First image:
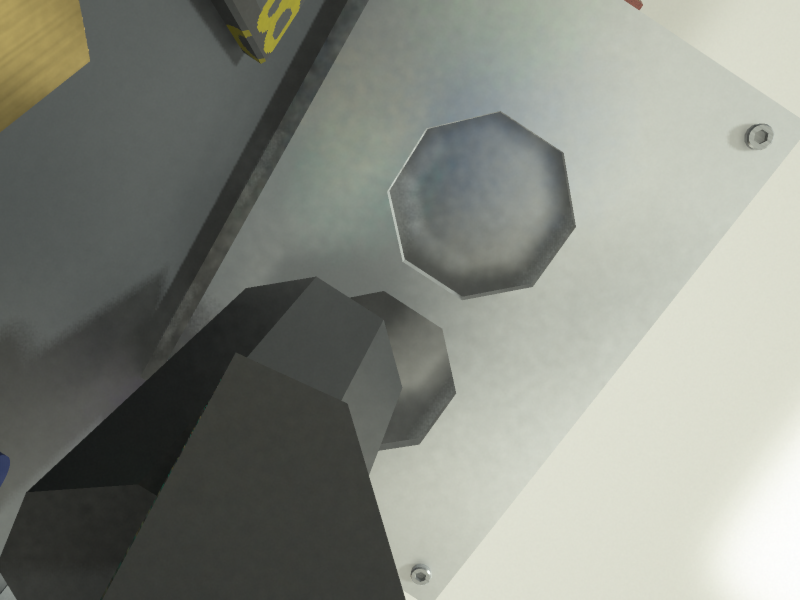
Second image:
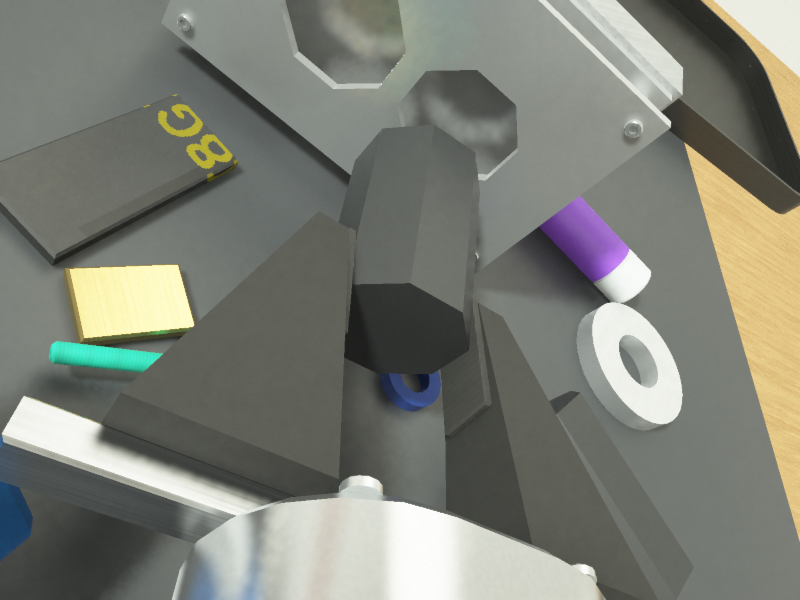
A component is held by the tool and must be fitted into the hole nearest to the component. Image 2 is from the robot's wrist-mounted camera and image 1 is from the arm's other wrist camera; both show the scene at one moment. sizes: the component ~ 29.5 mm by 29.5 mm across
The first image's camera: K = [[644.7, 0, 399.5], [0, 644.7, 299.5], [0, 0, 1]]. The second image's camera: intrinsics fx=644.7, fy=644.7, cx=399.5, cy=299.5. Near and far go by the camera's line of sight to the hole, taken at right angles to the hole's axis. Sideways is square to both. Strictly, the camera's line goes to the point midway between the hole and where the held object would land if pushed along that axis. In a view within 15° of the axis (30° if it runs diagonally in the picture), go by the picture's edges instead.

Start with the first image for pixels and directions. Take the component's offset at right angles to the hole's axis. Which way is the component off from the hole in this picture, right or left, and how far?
Left, 8.0 mm

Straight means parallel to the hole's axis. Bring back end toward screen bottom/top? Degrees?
Toward screen top, 11°

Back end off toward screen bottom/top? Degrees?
Toward screen bottom, 11°

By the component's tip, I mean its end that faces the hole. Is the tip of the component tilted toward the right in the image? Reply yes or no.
yes

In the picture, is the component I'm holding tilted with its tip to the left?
No

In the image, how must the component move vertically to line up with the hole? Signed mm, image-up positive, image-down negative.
-5.9 mm

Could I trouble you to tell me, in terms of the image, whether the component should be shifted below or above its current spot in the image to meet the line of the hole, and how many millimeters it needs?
Below, 5.9 mm

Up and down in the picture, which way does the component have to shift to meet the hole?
Down
